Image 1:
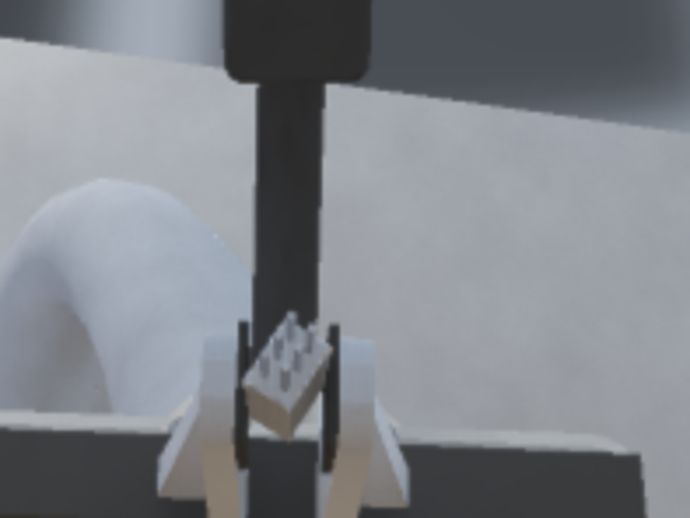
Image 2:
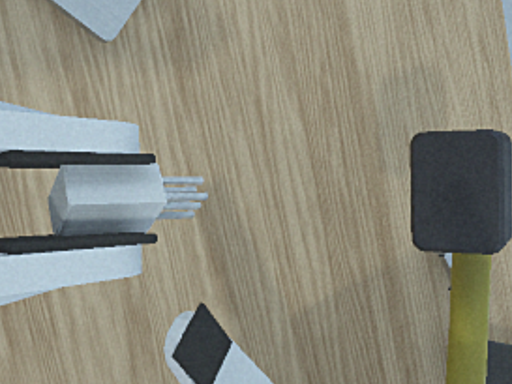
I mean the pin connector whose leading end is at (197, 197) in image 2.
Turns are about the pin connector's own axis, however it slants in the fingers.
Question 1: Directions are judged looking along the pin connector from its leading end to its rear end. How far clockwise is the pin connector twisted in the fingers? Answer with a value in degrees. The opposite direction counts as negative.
30.7
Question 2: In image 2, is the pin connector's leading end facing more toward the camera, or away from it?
away
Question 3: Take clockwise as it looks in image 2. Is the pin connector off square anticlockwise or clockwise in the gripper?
anticlockwise
